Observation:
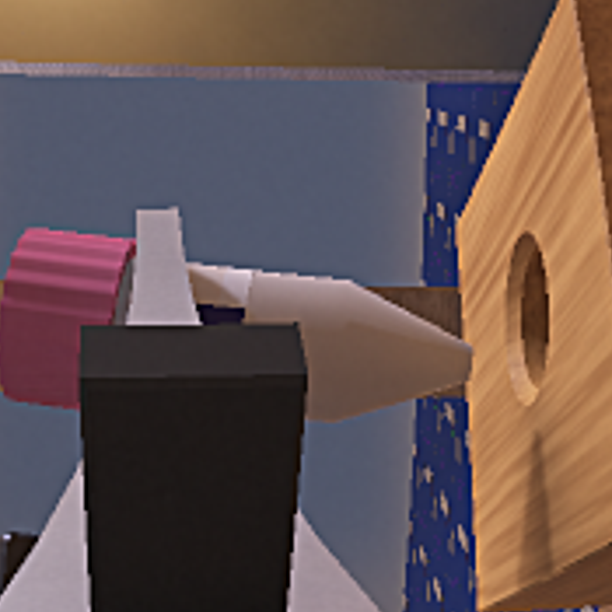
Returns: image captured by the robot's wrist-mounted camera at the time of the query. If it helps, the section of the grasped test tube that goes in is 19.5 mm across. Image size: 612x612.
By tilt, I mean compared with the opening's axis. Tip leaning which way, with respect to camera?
Toward the camera.
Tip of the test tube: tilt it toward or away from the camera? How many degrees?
Away, 7°
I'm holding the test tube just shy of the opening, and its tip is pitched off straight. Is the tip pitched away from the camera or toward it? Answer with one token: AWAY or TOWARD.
TOWARD
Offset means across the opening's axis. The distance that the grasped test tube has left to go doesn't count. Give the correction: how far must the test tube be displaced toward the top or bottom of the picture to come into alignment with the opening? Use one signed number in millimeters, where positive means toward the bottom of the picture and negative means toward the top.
-6.1 mm
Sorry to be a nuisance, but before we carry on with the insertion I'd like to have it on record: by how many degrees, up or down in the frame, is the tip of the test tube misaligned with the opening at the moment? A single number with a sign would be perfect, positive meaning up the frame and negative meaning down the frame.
-6°
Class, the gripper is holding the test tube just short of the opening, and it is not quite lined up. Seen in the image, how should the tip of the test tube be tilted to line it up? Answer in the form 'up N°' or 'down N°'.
up 6°
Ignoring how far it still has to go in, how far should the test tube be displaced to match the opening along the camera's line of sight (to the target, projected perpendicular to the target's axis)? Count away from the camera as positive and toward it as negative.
+4.8 mm
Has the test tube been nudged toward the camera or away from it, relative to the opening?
Toward it
